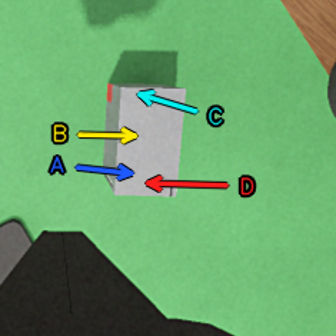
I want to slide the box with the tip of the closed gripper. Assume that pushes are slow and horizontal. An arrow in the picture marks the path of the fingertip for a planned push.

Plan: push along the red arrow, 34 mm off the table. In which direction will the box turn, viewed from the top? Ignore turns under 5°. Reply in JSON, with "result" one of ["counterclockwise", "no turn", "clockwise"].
{"result": "clockwise"}
